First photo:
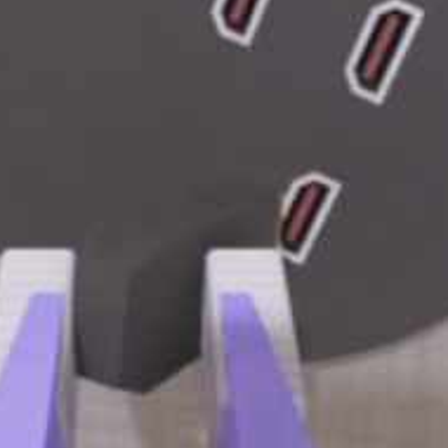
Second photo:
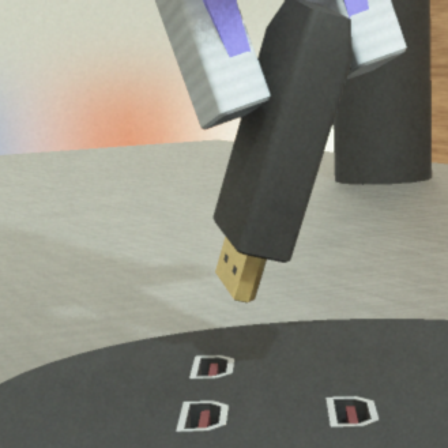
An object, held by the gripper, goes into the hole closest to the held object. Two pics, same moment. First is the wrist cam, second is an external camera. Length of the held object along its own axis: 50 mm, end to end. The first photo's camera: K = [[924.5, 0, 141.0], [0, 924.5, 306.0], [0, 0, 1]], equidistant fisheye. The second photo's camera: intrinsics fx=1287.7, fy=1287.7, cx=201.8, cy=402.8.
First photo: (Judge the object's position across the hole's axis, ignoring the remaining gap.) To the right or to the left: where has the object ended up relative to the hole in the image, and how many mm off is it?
To the left, 4.5 mm
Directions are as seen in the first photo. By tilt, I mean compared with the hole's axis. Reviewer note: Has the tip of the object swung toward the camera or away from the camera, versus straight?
The tip has swung 9° away from the camera.
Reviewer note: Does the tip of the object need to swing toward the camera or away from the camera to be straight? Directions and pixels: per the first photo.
The tip needs to swing 9° toward the camera.
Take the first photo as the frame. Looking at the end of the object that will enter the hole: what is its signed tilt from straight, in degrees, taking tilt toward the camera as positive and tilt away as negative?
-9°
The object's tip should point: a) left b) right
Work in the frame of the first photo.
a
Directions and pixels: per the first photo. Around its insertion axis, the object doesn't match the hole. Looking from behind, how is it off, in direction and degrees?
Counter-clockwise by 17°
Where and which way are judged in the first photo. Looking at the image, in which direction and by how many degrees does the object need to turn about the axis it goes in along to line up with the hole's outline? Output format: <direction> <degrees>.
clockwise 17
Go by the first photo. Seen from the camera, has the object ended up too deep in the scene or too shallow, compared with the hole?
Too shallow
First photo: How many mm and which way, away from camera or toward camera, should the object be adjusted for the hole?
1.9 mm away from the camera.
